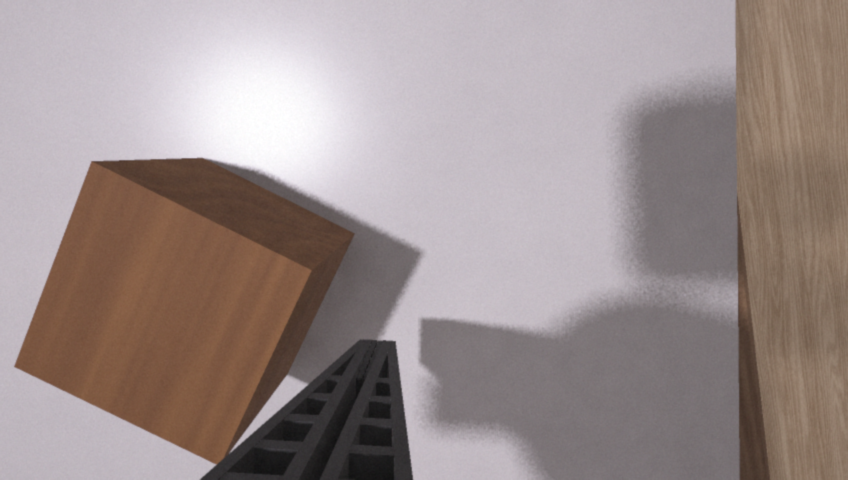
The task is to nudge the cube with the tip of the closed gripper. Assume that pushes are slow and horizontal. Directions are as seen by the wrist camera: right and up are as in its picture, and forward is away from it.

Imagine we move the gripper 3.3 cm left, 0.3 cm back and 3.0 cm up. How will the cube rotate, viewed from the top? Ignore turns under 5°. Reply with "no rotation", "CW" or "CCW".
CCW

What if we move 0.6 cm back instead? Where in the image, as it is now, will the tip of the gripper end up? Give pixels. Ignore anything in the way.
(377, 372)

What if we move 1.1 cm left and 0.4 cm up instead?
(333, 349)

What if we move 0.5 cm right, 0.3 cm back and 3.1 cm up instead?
(394, 242)
